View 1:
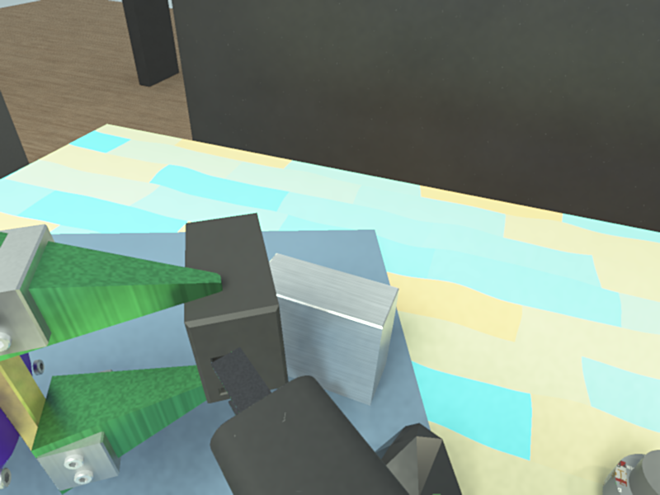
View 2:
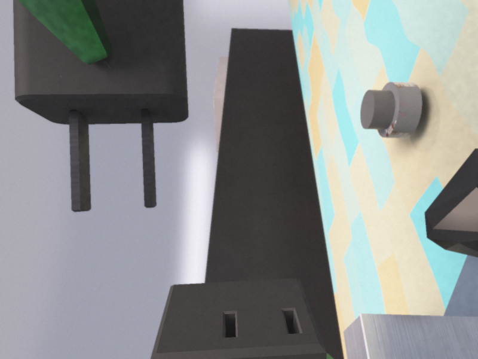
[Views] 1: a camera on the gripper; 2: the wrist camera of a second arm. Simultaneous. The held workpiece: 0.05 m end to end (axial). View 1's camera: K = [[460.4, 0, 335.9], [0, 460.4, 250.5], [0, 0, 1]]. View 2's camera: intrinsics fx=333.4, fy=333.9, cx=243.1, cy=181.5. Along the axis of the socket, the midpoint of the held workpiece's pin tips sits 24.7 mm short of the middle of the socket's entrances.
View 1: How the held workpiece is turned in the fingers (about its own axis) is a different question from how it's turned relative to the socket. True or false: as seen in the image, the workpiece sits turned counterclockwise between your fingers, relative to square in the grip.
True
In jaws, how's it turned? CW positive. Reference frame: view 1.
-6.8°
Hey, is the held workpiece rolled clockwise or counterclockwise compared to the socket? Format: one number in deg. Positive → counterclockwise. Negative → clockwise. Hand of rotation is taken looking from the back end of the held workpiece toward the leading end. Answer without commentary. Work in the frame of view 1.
6.5
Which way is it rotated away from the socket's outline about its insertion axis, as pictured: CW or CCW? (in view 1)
CCW
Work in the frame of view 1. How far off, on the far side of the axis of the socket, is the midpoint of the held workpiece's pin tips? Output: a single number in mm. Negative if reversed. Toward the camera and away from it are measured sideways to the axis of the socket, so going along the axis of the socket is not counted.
-27.3
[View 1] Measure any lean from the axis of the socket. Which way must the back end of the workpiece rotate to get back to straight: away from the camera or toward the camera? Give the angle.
Away from the camera, 2.5°
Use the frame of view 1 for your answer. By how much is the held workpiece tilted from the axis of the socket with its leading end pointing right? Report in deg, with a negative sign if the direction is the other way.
-19.5
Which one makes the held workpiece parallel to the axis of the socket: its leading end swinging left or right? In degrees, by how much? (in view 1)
19.5° right
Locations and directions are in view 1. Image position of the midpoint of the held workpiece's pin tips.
(234, 376)
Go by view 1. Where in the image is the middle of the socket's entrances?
(229, 374)
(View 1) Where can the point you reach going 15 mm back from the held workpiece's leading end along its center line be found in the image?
(267, 429)
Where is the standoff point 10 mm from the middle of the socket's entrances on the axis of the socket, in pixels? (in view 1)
(231, 403)
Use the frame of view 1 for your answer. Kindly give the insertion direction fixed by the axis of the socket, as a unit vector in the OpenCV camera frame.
[-0.25, -0.55, 0.79]
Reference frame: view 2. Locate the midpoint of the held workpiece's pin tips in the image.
(116, 209)
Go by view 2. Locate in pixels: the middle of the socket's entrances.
(260, 321)
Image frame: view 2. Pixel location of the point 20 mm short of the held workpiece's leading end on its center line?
(113, 106)
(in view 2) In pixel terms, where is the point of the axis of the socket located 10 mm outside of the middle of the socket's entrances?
(260, 279)
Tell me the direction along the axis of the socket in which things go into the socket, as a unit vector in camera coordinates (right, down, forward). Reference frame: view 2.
[0.03, 0.96, 0.29]
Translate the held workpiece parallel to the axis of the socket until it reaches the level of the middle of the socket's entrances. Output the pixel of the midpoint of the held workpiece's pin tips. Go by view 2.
(132, 317)
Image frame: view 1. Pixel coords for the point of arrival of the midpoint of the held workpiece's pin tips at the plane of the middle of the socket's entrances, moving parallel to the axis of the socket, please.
(226, 299)
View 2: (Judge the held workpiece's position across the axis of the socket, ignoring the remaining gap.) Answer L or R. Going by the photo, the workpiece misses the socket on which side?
L
